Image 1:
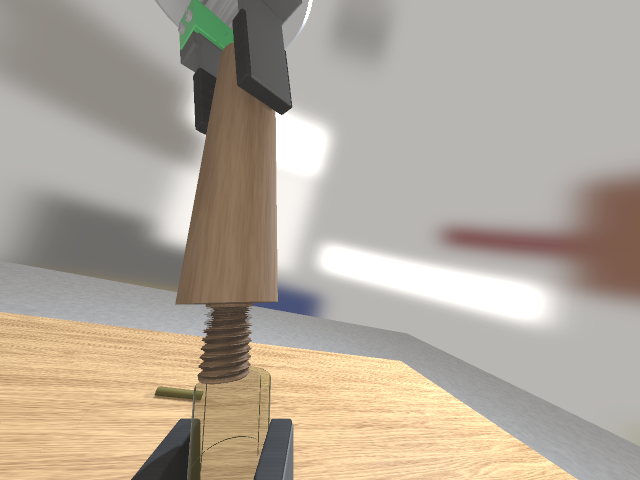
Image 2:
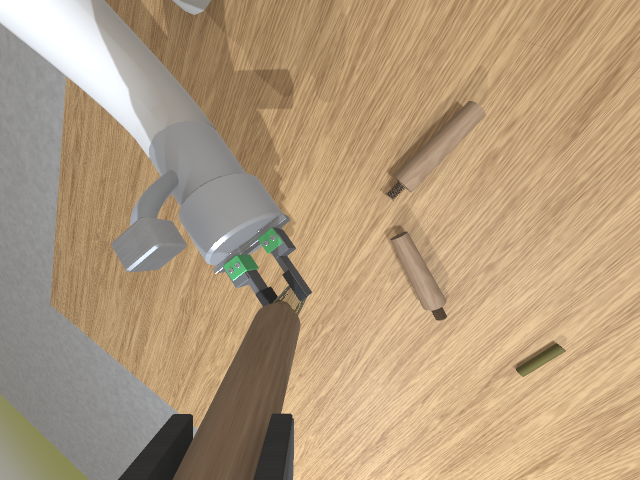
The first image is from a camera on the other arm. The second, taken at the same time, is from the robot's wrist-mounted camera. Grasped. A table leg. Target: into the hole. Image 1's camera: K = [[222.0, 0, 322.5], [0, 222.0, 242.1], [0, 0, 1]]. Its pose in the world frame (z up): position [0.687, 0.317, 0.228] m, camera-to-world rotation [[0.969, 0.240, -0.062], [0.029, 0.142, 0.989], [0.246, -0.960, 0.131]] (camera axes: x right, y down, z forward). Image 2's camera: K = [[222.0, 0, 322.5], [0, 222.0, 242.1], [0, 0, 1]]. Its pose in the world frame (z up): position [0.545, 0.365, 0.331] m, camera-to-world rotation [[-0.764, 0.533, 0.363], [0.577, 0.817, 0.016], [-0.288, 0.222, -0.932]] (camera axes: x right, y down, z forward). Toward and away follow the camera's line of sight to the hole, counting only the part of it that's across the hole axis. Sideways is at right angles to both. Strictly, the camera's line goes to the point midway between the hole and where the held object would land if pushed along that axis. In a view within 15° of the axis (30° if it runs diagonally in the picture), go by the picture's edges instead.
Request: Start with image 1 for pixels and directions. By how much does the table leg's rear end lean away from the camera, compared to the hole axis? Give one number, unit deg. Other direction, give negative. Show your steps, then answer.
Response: If it were straight, the table leg would be seen about 69° from end-on
It's seen about 76° from end-on
Its rear end leans 76 - 69 = 7° away from the camera, so its leading end points towards the camera
So: 7

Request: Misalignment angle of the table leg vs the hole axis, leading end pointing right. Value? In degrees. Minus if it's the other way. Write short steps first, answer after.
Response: Leading end at [224, 376]
50 mm back along its center line: [236, 230]
If it were straight, that would be at [233, 225]
The difference has a component of 2.7 px right
At about 2.91 px/mm, that's 2.7 / 2.91 = 0.9 mm
Its rear end leans asin(0.9 / 50) = 1° that way, so its leading end points left
So: -1

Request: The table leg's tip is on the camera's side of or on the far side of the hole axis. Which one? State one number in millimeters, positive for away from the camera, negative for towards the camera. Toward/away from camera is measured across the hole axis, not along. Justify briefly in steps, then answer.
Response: Image 1: leading end at [224, 376], hole at [234, 380]
Image 2: leading end at [282, 309], hole at [283, 313]
Let g be the gap along the axis, d the offset away from image 1's camera, and s the offset to the right in image 1
s ≈ -3.1 mm
In image 1 it looks 1.4 mm out along the axis: 0.93 g + 0.38 d + 0.01 s = 1.4
In image 2 it looks -2.0 mm across the axis (right is positive): 1.0 d + 0.03 s = -2.0
Solving: g = 2.3 mm, d = -1.9 mm
So: -1.9

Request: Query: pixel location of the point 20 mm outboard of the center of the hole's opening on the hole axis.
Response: [238, 318]

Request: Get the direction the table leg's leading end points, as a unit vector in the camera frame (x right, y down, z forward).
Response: [0.03, 0.96, -0.27]

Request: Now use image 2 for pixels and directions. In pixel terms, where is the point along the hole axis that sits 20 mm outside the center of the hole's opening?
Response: [275, 324]

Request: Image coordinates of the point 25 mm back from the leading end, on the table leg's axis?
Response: [276, 326]

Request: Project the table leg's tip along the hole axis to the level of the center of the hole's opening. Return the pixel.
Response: [283, 308]

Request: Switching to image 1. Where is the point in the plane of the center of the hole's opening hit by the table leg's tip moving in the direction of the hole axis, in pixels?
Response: [224, 384]
